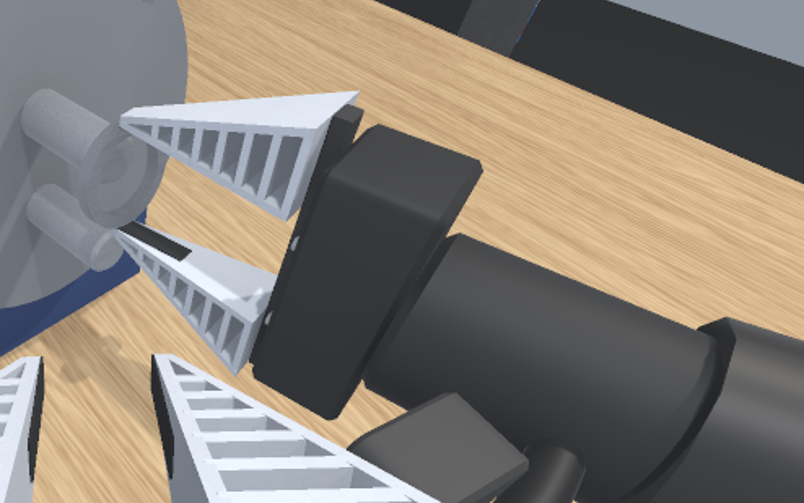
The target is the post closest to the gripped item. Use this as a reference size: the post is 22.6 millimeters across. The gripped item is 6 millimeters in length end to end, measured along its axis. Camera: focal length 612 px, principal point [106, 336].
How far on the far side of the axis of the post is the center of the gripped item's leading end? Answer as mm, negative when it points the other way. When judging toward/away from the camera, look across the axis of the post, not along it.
-3.8

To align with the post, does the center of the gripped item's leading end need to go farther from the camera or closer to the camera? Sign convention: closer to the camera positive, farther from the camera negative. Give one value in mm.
-3.8

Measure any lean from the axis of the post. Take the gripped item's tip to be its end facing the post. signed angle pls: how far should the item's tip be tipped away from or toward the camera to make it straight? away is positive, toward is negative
-3°

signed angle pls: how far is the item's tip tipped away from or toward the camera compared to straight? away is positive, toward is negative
+3°

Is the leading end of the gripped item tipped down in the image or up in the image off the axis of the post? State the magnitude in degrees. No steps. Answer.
Down, 3°

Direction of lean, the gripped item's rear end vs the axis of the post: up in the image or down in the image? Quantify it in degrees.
Up, 3°
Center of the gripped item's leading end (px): [117, 171]
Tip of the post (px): [117, 161]
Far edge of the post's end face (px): [128, 168]
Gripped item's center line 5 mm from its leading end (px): [126, 176]
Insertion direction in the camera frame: [-0.68, -0.56, 0.47]
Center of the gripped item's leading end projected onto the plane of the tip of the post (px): [108, 165]
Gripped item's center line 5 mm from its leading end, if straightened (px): [126, 177]
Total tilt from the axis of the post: 4°
